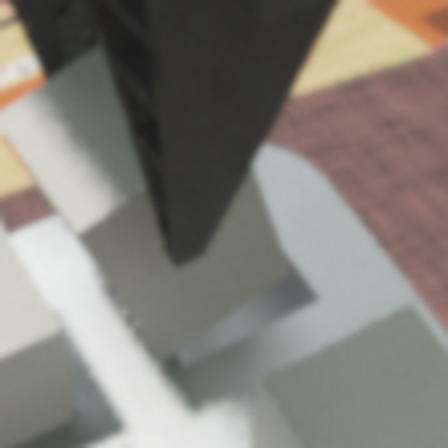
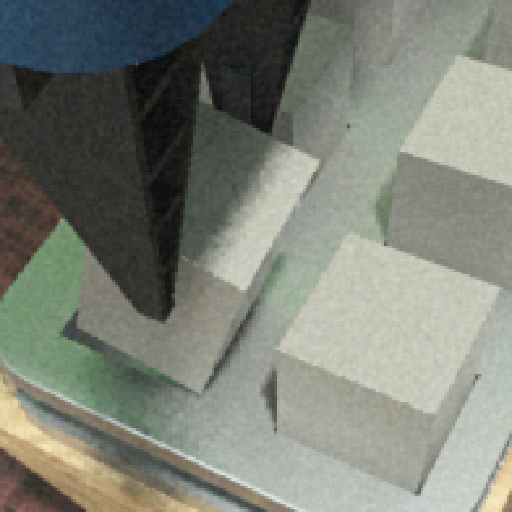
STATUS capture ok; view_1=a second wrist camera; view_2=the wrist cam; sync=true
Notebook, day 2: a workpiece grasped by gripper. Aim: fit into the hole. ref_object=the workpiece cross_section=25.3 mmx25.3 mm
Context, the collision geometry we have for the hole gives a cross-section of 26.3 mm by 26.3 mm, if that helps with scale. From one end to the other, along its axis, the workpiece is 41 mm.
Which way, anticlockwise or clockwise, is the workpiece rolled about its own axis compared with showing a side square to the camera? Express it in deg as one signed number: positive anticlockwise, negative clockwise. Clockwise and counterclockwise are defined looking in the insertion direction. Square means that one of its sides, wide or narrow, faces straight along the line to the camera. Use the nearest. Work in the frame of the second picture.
-13
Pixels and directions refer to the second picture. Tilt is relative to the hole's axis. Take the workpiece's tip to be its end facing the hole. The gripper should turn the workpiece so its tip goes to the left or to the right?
So the tip goes to the right.
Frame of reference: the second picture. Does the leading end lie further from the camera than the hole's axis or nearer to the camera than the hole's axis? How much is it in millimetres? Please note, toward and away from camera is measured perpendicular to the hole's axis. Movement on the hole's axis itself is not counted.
nearer, 3.9 mm
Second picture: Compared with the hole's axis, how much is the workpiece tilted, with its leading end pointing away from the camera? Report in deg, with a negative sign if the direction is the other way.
12
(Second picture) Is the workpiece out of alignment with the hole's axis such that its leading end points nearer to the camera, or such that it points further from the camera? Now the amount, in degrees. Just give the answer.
further, 12°
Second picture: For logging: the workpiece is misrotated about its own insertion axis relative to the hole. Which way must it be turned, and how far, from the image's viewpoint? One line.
clockwise 2 degrees
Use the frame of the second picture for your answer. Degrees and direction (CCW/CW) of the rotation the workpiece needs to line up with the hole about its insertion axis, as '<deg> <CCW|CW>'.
2 CW
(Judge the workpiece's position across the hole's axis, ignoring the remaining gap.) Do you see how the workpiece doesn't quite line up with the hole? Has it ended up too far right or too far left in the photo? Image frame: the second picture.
It's ended up too far right.
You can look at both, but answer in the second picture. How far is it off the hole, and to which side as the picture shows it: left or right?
3.3 mm to the right
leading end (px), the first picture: [185, 263]
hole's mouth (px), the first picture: [213, 274]
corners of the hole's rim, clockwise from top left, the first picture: [108, 249], [240, 191], [321, 300], [184, 366]
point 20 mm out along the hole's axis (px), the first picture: [217, 200]
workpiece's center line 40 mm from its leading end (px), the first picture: [111, 124]
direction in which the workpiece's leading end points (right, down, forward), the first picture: [0.35, 0.43, 0.83]
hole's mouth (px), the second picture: [153, 308]
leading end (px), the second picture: [171, 305]
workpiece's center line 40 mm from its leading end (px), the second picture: [206, 187]
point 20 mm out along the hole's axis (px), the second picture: [141, 241]
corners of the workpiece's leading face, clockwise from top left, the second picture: [143, 222], [263, 285], [200, 394], [76, 326]
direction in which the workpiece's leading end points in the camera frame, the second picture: [-0.08, 0.38, 0.92]
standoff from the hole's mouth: 5.3 mm
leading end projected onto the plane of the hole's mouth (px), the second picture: [173, 322]
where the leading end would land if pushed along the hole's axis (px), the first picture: [184, 281]
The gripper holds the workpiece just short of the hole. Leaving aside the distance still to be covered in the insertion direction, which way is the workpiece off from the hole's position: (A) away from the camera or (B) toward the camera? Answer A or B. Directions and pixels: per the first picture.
B
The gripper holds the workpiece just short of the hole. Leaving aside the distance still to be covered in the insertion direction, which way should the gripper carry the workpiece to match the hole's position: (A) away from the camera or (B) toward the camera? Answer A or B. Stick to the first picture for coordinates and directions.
A
